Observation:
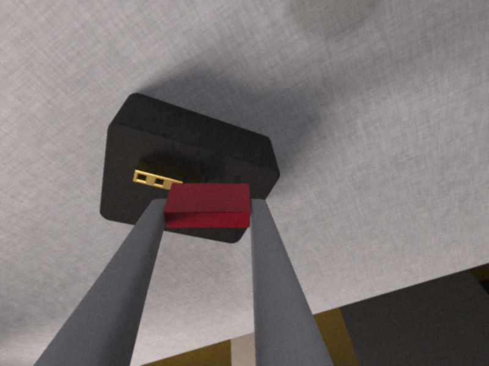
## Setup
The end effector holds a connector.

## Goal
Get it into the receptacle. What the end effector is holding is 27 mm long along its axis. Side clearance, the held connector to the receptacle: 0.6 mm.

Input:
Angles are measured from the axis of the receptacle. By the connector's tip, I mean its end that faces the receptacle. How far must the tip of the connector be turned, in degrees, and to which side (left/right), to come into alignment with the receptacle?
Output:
3.3 degrees, left
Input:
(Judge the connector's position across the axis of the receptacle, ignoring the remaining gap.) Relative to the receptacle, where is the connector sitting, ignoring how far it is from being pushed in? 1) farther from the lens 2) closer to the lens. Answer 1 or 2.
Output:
2
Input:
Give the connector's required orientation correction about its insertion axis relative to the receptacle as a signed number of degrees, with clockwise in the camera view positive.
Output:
21.6°
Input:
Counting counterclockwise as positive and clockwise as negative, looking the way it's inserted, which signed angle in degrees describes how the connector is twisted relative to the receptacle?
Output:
21.6°
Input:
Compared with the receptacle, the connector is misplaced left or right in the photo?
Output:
Right
